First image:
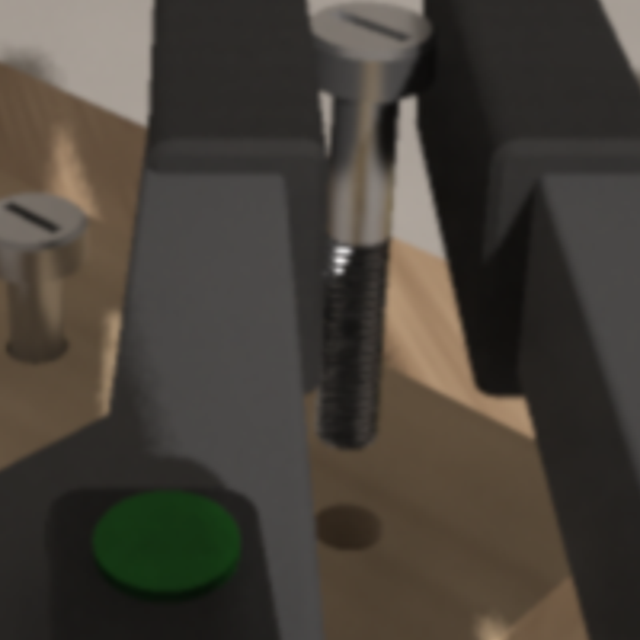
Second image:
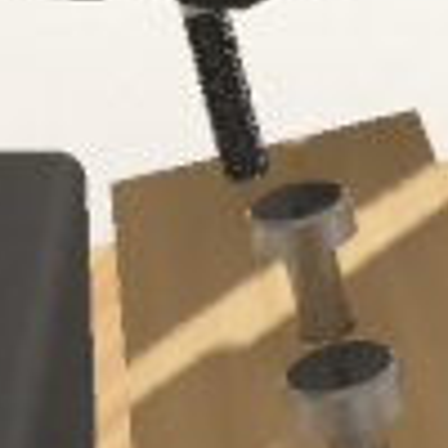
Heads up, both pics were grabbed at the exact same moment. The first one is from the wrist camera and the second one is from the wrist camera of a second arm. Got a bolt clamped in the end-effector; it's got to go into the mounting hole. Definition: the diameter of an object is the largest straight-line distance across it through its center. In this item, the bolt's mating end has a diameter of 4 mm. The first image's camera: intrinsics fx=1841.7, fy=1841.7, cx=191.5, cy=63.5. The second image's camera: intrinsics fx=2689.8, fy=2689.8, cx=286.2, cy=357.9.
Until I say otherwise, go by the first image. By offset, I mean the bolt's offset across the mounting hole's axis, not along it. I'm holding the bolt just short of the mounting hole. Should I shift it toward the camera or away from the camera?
I should shift it toward the camera.
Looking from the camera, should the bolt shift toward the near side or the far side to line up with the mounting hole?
Near side
